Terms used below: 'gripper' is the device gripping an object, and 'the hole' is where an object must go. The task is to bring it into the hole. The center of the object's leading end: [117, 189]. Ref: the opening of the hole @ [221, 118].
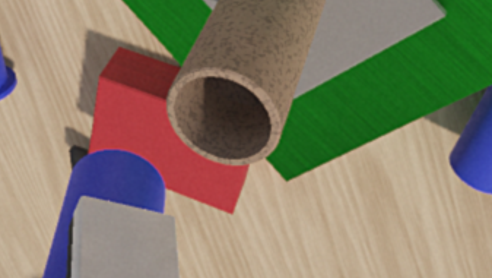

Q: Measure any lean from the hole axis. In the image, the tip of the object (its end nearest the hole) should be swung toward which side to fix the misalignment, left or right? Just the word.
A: right
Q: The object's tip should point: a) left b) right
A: b
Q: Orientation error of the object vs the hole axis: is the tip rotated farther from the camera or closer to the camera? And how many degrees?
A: 8 deg farther
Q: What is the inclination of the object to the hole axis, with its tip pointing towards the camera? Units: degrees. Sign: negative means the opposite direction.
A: -8
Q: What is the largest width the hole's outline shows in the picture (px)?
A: 103
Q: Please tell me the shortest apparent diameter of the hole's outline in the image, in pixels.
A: 76
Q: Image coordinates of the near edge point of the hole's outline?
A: [239, 83]
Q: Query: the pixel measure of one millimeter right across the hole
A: 5.5
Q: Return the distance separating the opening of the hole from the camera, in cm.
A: 16.7 cm
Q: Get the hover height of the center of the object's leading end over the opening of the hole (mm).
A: 25.7
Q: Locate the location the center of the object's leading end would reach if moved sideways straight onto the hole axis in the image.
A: [179, 215]
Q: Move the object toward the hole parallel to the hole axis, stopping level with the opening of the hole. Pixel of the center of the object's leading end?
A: [167, 97]
